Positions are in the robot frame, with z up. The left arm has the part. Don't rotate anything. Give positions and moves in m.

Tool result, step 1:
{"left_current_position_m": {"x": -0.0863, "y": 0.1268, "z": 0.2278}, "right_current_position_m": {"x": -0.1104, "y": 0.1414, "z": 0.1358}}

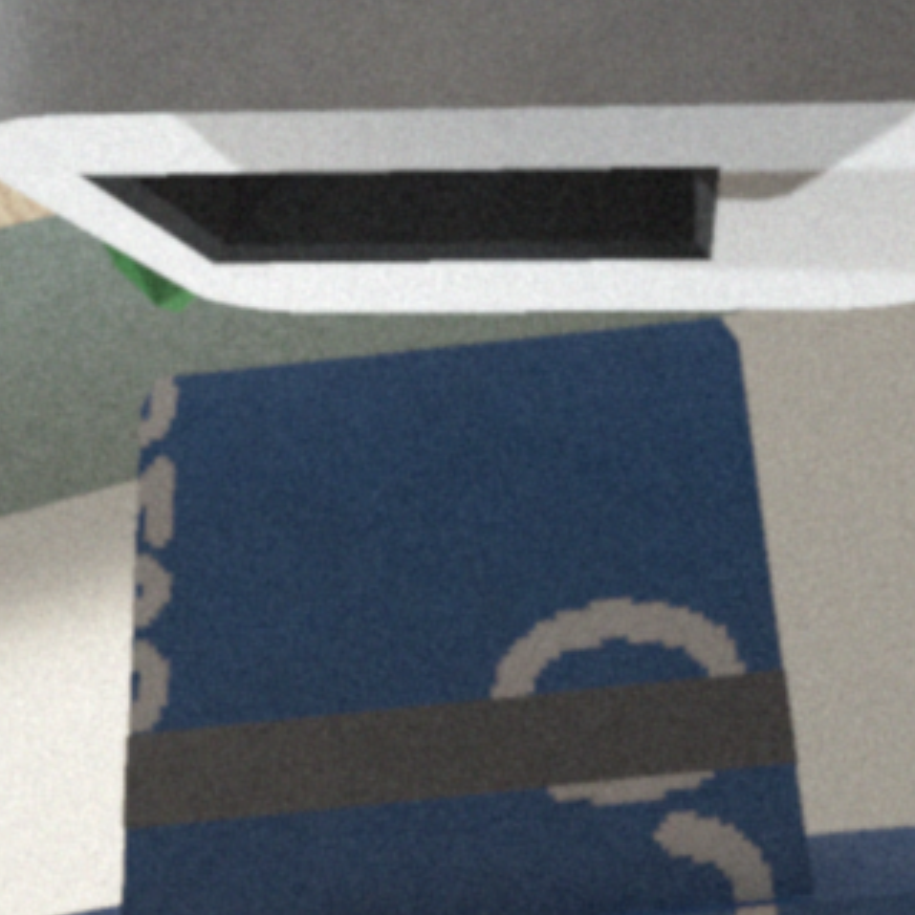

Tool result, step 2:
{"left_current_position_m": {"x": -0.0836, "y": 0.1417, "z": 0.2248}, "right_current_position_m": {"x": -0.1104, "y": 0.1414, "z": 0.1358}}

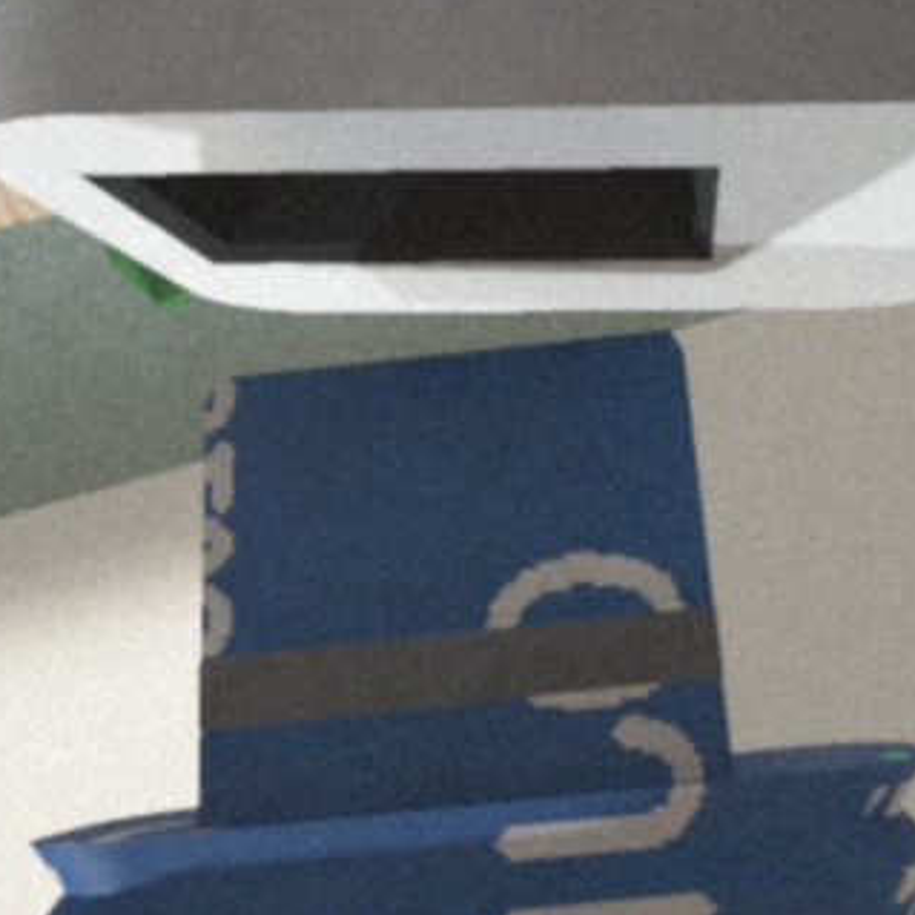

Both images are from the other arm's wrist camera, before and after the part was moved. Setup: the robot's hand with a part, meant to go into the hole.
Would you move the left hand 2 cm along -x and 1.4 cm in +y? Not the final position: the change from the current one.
{"x": -0.0200, "y": 0.0140, "z": 0.0000}
